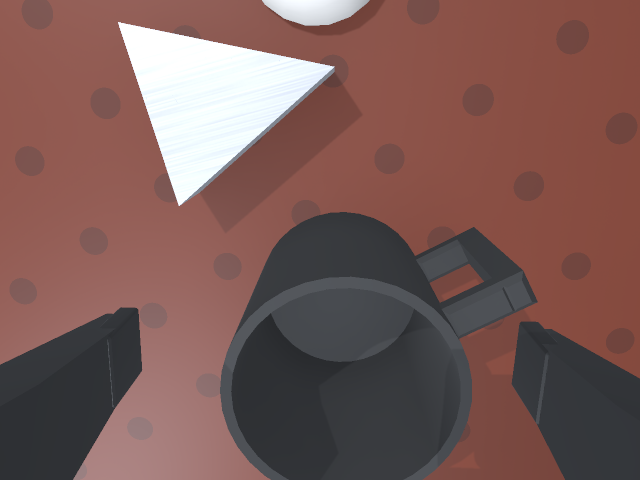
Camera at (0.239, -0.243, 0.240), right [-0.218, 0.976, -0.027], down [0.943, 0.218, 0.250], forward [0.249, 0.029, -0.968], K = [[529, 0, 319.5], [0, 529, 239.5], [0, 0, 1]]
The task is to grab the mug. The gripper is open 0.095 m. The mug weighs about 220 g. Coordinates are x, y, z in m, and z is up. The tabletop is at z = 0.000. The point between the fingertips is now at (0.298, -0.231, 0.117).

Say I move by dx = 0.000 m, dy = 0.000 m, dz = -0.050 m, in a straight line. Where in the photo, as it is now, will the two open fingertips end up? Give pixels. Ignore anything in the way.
(191, 277) and (467, 287)

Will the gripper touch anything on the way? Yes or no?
Yes
